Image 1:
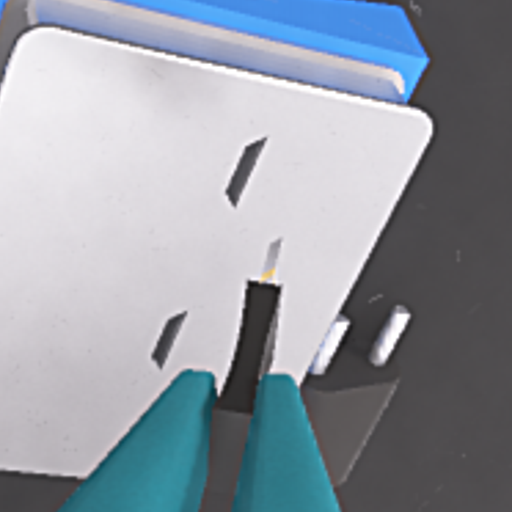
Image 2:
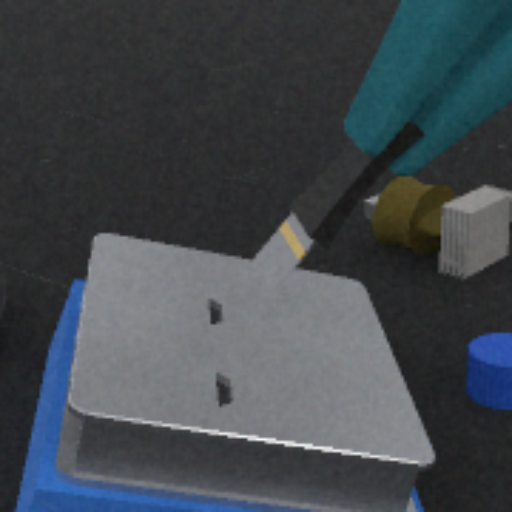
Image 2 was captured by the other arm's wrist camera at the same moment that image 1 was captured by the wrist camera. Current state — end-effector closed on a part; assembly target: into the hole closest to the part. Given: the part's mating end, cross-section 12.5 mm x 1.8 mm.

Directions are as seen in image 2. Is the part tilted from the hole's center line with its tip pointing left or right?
left
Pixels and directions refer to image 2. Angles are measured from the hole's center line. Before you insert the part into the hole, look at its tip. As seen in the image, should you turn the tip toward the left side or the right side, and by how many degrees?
The right side, 24.8 degrees
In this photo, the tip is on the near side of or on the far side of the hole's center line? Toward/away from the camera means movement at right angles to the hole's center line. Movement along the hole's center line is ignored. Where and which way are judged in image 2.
far side
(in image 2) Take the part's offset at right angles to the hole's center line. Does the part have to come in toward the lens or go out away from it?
in
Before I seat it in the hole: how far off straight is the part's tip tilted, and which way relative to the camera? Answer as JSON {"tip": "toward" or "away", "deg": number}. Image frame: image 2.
{"tip": "toward", "deg": 4.3}
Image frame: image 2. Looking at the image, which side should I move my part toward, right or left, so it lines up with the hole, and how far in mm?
Left, 2.1 mm
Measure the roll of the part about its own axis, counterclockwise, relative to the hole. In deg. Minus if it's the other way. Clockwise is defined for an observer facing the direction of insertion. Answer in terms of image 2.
15.6
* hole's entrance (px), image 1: (243,171)
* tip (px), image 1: (272,269)
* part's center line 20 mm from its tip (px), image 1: (254,344)
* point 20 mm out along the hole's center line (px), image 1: (276,247)
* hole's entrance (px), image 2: (224,389)
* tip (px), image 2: (262,280)
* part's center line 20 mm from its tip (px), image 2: (326,204)
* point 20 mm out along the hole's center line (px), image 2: (246,302)
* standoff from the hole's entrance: 25.3 mm
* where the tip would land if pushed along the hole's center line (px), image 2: (234,390)
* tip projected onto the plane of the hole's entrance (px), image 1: (230,170)
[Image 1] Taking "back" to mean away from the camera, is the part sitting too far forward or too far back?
too far forward
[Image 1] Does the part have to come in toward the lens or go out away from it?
out
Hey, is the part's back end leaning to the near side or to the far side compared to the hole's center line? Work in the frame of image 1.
near side
